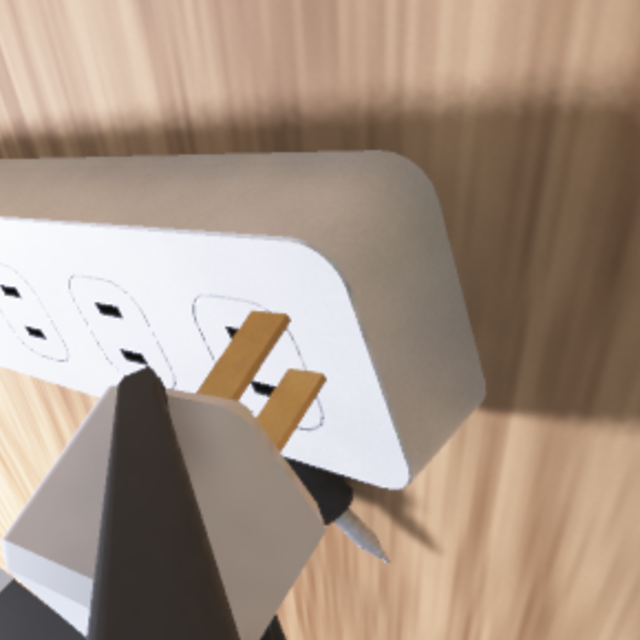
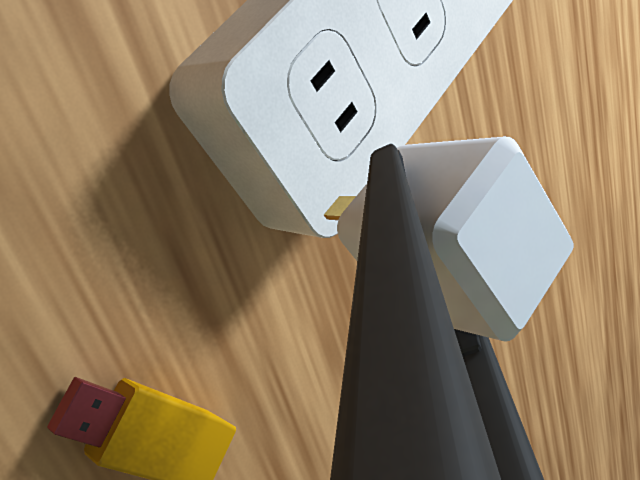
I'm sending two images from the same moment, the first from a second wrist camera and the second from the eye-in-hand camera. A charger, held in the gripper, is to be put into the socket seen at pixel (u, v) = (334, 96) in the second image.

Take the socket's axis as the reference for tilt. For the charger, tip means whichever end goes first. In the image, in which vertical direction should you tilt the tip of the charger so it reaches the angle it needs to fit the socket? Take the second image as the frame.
Up

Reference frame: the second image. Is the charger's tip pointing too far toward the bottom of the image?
Yes

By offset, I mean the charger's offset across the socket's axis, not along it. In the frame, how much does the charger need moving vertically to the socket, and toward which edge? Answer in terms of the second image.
31 mm, toward the top edge

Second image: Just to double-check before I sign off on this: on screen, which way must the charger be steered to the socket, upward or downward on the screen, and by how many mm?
Upward, 31 mm

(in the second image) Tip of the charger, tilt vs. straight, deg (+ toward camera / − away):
-10°

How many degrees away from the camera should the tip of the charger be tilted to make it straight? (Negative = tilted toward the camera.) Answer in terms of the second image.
-10°

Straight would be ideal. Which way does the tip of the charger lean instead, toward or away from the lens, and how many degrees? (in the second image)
Away from the lens, 10°

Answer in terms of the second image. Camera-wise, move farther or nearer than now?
Farther
